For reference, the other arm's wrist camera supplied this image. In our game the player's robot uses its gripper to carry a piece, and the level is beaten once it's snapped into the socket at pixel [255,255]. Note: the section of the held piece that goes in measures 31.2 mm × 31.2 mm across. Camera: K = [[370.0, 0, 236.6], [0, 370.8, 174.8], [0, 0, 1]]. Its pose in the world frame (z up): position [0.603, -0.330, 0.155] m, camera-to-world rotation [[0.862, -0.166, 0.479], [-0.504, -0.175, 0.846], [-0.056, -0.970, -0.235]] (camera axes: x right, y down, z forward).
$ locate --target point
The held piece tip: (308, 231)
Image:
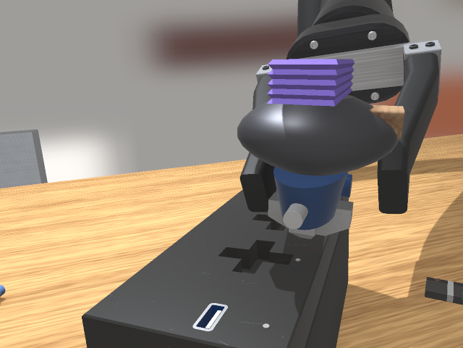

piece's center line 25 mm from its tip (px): (312, 170)
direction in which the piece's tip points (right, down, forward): [0.00, 0.95, 0.30]
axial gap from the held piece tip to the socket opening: 0.014 m
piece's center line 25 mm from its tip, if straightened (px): (308, 169)
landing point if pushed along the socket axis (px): (309, 262)

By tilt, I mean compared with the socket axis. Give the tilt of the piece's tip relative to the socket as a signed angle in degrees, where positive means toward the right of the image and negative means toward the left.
-3.4°

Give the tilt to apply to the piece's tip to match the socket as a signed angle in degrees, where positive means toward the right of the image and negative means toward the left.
+3.4°

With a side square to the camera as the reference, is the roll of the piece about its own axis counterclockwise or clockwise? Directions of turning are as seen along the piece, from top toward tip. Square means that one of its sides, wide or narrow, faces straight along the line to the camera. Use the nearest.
clockwise

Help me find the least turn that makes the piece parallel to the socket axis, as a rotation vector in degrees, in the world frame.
[-5, -1, 0]

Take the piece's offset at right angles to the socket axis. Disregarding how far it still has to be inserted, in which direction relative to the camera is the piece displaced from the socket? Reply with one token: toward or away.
toward

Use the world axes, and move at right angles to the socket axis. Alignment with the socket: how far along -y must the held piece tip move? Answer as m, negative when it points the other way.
-0.019

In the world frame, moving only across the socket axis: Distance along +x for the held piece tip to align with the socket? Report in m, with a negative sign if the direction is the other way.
-0.014

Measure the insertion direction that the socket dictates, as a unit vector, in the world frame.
[0.00, 0.00, -1.00]

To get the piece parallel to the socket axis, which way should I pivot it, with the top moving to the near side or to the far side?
far side

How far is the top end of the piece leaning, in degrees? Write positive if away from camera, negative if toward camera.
-3.4°
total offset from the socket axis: 0.023 m
